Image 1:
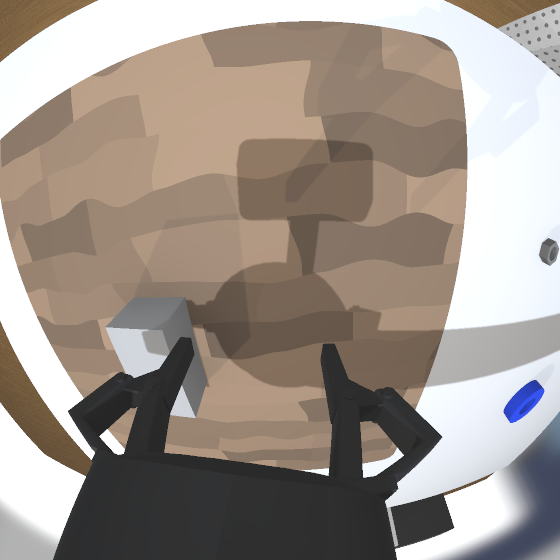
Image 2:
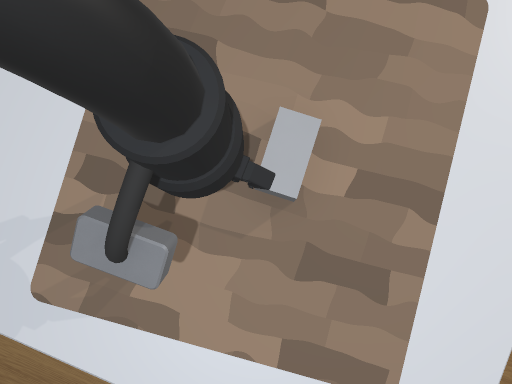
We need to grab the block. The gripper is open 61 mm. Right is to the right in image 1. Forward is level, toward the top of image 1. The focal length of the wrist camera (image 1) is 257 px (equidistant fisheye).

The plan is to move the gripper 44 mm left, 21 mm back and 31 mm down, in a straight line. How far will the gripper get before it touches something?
About 18 mm

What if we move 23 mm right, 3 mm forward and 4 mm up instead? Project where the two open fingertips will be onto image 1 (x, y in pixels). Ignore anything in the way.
[238, 348] and [372, 350]

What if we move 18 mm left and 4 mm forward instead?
[158, 336] and [283, 345]
